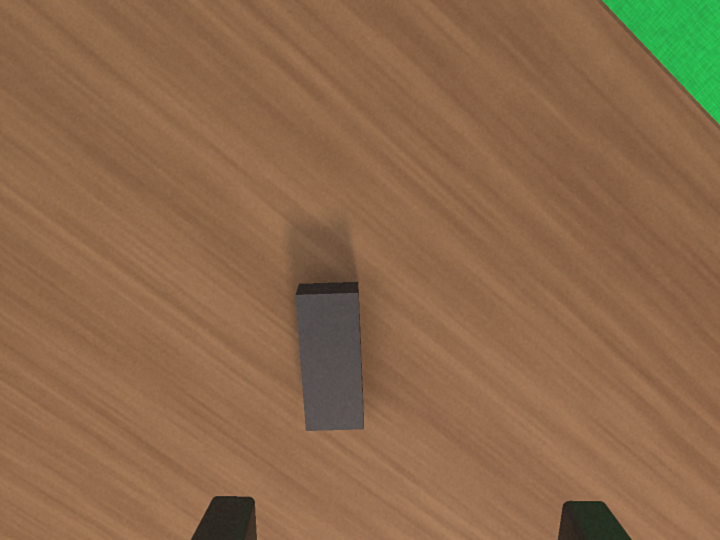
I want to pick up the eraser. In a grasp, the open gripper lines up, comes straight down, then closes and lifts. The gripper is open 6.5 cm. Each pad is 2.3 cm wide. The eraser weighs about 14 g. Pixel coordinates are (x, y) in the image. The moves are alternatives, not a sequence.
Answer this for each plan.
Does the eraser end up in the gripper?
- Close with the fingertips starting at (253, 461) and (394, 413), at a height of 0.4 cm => No.
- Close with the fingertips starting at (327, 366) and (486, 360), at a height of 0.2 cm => No.
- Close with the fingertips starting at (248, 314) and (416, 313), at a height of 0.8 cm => Yes.
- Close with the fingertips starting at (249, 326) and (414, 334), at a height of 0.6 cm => Yes.
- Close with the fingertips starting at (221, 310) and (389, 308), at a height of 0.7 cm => Yes.
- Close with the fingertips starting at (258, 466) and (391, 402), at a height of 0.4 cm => No.
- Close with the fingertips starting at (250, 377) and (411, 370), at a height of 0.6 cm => Yes.
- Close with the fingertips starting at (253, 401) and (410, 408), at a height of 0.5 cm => Yes.
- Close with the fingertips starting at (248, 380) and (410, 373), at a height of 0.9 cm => Yes.
